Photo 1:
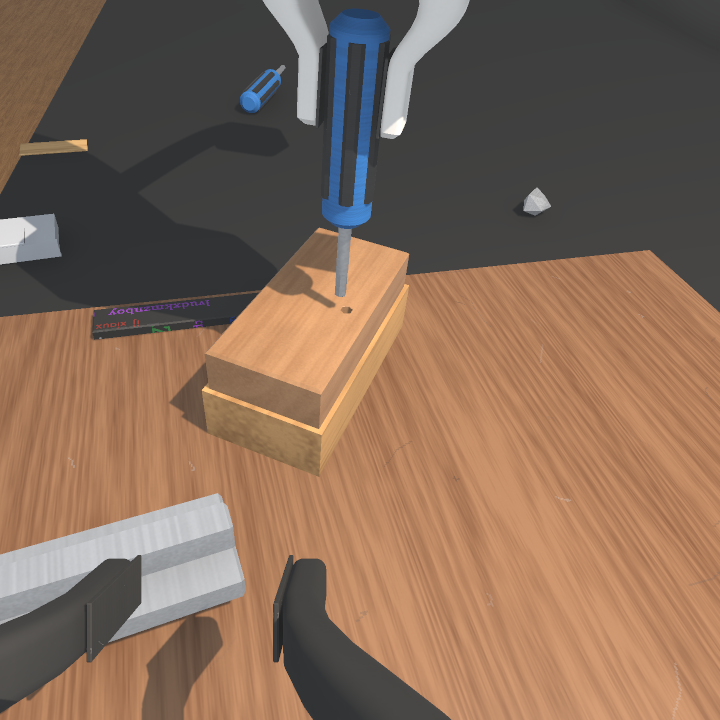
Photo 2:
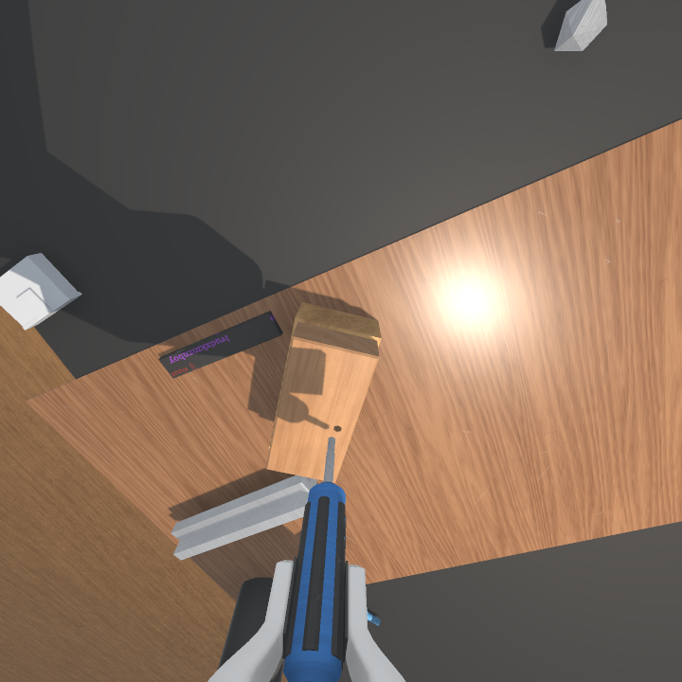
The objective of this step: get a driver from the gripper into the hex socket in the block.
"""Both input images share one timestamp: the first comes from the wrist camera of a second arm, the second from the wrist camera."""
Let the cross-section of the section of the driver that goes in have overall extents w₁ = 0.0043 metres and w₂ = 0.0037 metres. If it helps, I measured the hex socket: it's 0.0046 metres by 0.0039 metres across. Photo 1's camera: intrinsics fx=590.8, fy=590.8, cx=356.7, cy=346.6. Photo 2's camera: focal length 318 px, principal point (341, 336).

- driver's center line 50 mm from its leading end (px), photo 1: (350, 163)
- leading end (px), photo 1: (340, 294)
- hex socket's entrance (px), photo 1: (346, 309)
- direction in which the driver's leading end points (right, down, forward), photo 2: [0.04, -0.44, 0.90]
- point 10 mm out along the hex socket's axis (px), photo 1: (348, 287)

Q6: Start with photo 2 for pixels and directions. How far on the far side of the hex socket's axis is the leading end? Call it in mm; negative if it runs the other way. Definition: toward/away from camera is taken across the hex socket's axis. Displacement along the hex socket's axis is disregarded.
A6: +0.8

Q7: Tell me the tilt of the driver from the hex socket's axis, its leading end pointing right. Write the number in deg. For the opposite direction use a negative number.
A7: 0
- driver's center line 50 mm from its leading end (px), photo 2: (323, 535)
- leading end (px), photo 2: (331, 439)
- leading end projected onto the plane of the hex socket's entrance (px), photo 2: (332, 429)
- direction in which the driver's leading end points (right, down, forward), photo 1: [-0.08, 0.74, 0.67]
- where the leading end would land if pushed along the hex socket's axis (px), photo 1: (339, 309)
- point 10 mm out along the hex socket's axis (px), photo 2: (336, 442)

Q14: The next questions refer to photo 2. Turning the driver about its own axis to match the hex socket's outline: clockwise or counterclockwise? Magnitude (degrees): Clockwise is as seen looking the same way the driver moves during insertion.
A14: Hard to tell from this view: somewhere between 33° clockwise and 1° clockwise. I'd look again from closer, or from another side.
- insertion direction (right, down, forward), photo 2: [0.04, -0.44, 0.90]
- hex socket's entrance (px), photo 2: (337, 428)

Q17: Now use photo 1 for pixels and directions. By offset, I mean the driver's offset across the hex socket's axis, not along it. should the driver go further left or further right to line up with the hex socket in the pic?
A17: further right

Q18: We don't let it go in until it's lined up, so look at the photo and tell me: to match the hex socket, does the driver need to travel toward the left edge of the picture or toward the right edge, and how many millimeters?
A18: Toward the right edge, 2.7 mm
